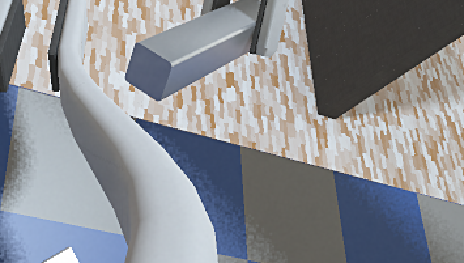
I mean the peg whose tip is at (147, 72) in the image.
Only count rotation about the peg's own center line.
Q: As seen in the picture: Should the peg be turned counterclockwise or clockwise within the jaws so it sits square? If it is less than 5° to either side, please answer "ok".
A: Counterclockwise

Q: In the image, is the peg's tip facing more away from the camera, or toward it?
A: Toward

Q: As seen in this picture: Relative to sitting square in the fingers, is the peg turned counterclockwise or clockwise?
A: Clockwise

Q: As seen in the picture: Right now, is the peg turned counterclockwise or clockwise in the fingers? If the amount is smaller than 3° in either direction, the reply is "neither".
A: Clockwise

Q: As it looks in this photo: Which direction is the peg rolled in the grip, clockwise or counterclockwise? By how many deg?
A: 17° clockwise
